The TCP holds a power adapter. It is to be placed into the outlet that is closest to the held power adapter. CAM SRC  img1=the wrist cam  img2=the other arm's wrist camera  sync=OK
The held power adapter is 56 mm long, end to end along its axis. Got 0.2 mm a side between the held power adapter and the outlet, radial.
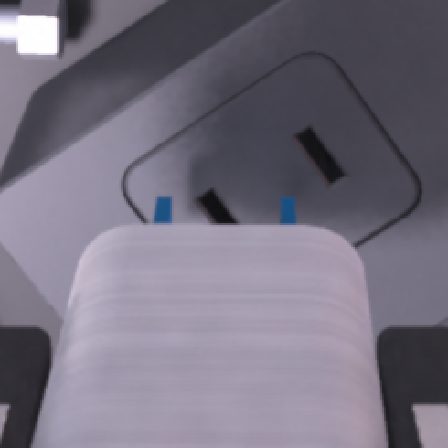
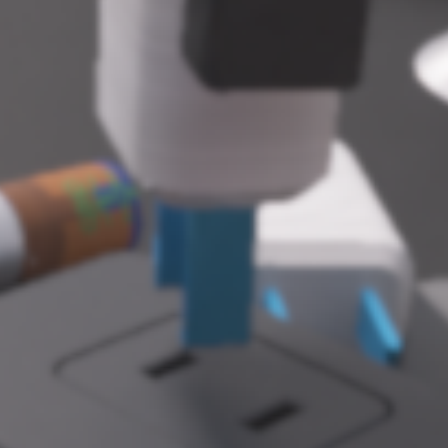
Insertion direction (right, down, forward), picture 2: [-0.03, 0.90, 0.43]
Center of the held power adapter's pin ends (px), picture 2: [199, 315]
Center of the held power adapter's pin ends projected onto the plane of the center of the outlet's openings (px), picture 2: [195, 364]

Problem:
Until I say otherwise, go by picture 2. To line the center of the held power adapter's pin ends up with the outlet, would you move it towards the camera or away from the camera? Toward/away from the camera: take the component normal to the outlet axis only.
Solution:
Towards

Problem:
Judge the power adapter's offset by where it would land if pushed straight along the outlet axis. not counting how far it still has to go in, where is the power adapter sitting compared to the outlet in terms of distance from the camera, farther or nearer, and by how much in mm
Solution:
farther, 4 mm

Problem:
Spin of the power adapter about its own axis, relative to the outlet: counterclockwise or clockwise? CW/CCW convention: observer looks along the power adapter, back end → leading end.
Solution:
Clockwise

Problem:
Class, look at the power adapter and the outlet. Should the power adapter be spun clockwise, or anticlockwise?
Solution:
anticlockwise
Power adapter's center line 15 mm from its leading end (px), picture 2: [208, 171]

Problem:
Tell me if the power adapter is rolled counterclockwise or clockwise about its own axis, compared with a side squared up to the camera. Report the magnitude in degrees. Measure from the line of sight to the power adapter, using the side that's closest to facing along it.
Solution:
14 degrees counterclockwise
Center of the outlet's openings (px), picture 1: [271, 188]
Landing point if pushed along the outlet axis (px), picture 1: [226, 201]
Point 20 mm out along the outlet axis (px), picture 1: [276, 275]
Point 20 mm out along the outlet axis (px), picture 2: [240, 196]

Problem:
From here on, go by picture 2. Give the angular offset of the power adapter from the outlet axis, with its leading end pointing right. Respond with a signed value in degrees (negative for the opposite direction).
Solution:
2

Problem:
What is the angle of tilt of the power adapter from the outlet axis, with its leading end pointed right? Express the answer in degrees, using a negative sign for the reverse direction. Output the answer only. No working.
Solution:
2
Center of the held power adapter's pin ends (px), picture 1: [226, 222]

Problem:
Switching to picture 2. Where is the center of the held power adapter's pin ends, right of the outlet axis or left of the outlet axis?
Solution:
Left
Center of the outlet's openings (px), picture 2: [221, 388]
